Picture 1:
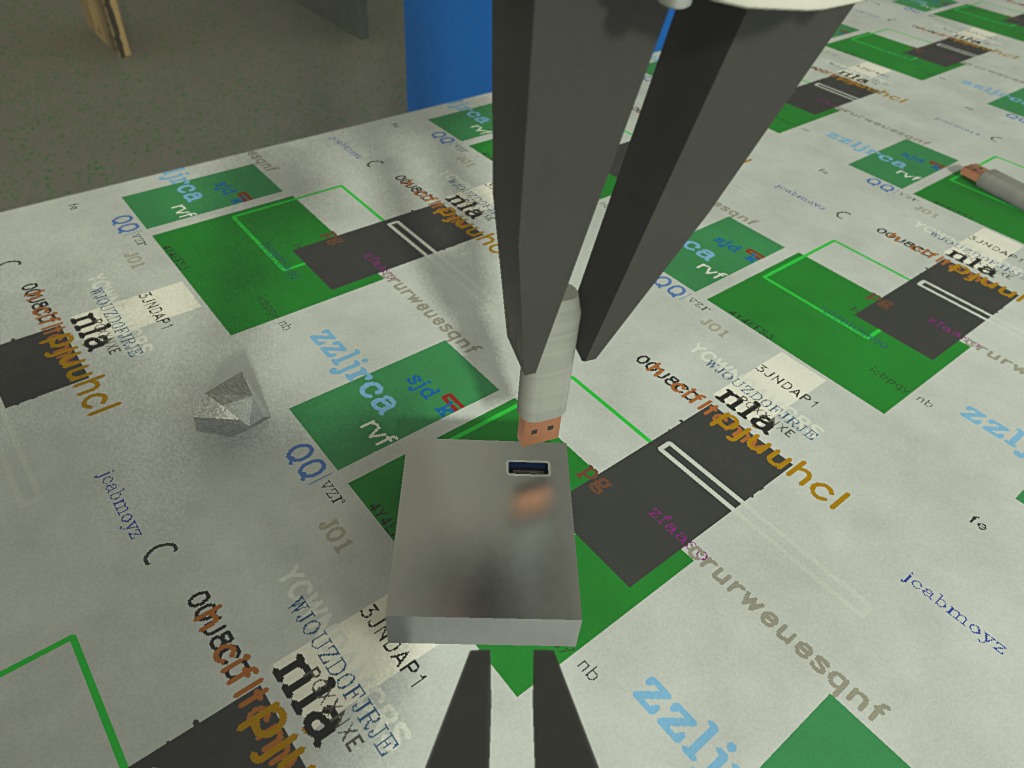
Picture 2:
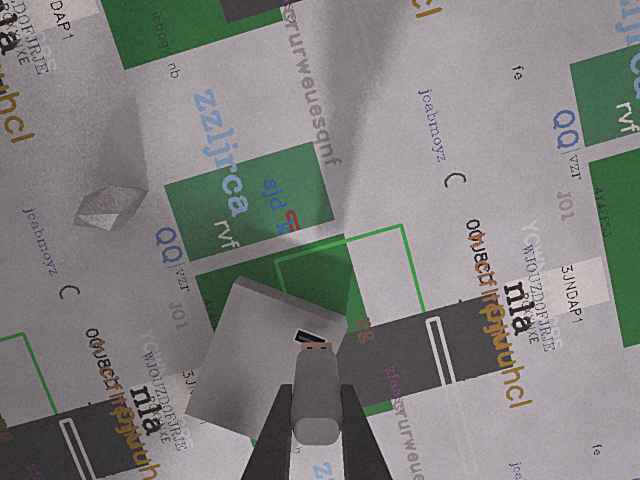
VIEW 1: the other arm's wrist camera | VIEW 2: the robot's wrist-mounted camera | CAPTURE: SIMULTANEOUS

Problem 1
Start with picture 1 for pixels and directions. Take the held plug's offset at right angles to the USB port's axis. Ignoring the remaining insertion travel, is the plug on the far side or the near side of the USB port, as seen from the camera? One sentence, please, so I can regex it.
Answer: It is on the far side.
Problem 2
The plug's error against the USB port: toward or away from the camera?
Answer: Away
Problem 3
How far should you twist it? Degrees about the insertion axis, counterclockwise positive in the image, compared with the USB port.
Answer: -22
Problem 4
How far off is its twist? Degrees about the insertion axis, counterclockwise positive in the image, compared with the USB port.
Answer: +22
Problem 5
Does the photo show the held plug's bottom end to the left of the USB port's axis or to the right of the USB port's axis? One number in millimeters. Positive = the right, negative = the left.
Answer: 1.7
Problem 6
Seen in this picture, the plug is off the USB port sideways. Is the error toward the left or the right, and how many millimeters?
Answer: Toward the right, 1.7 mm
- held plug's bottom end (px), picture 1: (537, 437)
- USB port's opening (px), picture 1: (528, 468)
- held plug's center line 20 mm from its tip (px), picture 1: (543, 389)
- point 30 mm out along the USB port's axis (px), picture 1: (536, 399)
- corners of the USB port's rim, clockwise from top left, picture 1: (508, 461), (547, 462), (548, 474), (508, 473)
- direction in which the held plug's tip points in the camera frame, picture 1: [-0.06, 0.73, 0.68]
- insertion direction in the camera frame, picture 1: [-0.06, 0.73, 0.68]
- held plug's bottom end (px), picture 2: (316, 347)
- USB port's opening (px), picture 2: (310, 340)
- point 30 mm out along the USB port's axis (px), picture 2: (308, 373)
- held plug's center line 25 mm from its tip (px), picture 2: (316, 377)
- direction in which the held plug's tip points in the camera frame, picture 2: [0.00, -0.14, 0.99]
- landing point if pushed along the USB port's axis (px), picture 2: (316, 336)
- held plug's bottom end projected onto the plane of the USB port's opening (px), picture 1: (534, 462)
